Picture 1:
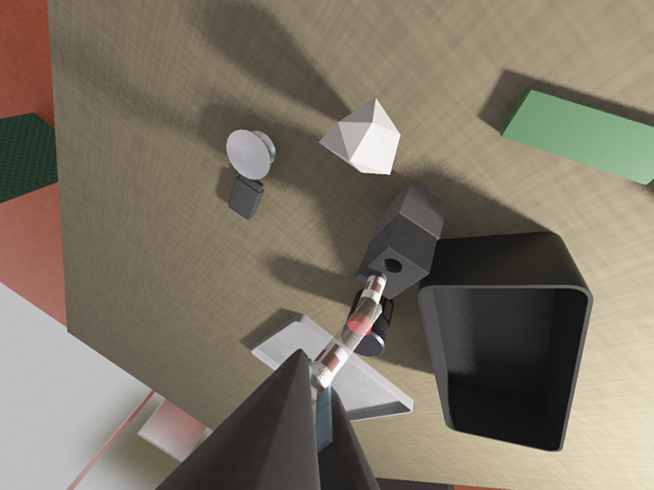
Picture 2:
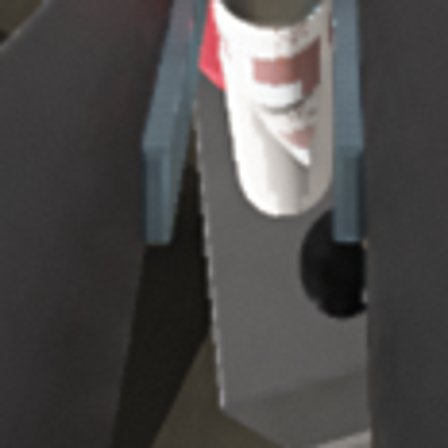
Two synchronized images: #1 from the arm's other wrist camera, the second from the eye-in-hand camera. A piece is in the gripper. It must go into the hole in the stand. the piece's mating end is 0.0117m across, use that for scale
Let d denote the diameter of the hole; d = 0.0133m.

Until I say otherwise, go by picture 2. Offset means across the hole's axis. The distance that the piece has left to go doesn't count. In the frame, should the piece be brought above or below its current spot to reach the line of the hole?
Below

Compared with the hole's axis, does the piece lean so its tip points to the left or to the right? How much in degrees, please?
Left, 15°

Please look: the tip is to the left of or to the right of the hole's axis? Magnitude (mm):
Right, 1 mm

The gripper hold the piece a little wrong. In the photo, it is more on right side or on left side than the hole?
Right side
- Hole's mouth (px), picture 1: (392, 265)
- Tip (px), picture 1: (373, 305)
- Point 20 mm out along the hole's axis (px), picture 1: (383, 289)
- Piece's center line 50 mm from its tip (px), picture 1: (321, 371)
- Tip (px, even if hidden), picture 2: (286, 162)
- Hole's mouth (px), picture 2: (344, 260)
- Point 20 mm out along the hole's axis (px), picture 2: (305, 220)
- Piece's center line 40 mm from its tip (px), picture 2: (277, 33)
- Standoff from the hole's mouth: 32 mm
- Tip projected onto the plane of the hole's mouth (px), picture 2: (351, 233)
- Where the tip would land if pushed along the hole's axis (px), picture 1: (387, 266)

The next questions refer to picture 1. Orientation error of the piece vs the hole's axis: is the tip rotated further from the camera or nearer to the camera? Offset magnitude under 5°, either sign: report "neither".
Further

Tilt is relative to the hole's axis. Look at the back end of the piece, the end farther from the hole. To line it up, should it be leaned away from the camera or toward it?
Away

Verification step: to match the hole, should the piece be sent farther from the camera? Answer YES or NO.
NO
